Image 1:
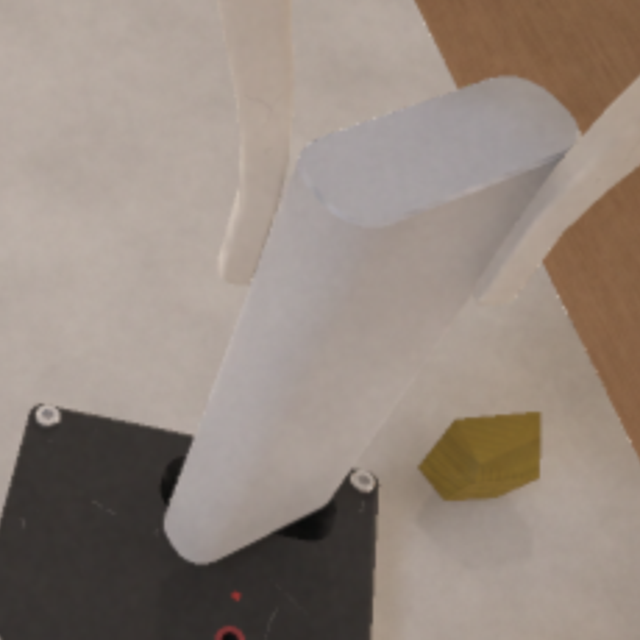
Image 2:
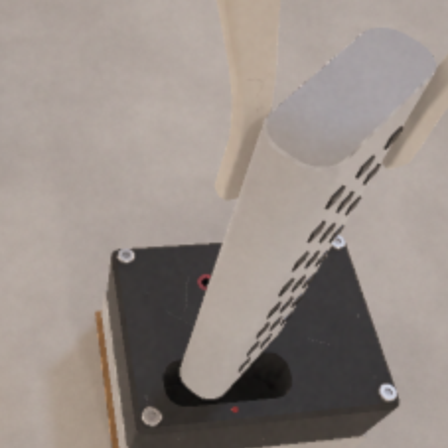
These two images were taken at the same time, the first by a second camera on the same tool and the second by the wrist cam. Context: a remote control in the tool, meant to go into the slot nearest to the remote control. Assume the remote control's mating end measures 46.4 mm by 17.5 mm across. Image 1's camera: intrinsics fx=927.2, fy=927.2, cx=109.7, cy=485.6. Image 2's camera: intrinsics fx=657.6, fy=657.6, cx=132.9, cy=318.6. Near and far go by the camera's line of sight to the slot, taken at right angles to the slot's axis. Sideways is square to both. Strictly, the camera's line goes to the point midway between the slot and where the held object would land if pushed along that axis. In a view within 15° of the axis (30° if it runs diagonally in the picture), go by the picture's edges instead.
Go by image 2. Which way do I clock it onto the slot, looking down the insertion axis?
Clockwise
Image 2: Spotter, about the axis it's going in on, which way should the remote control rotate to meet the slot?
Clockwise
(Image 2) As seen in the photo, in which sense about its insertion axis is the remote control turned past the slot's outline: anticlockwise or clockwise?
anticlockwise
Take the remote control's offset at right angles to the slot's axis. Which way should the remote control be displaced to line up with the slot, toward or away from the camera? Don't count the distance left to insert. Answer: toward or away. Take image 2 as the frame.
toward
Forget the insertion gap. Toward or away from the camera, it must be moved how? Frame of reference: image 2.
Toward the camera
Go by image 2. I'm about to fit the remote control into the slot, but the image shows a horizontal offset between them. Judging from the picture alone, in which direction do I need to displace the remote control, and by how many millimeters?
Right, 3.9 mm.
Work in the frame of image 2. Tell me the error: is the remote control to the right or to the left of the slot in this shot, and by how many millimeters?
To the left, 3.9 millimeters
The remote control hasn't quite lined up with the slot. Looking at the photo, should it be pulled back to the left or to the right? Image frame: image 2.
It should be pulled back to the right.
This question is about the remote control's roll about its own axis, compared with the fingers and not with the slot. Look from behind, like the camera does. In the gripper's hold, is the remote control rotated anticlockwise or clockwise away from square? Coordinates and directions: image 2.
It's rotated anticlockwise by 31 degrees.
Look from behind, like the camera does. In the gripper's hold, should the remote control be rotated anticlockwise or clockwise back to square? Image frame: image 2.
It should be rotated clockwise by 31 degrees.
